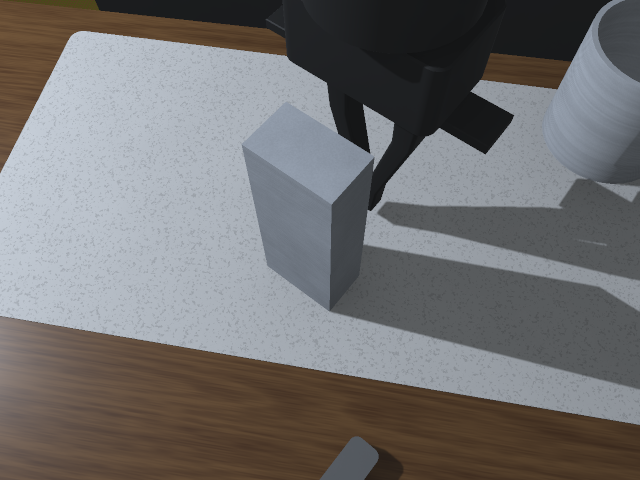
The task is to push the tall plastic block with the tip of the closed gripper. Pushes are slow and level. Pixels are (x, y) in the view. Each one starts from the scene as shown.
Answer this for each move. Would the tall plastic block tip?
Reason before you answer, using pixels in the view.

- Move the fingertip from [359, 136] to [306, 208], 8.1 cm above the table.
Center of mass: [310, 221]
The push is 8.1 cm up, and the edge of the base is 1.5 cm past the center of mass.
Tipping takes table friction over about 0.2, and most tables have more.
Answer: Yes

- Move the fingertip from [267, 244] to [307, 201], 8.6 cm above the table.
Center of mass: [310, 221]
The push is 8.6 cm up, and the edge of the base is 1.5 cm past the center of mass.
Tipping takes table friction over about 0.2, and most tables have more.
Answer: Yes
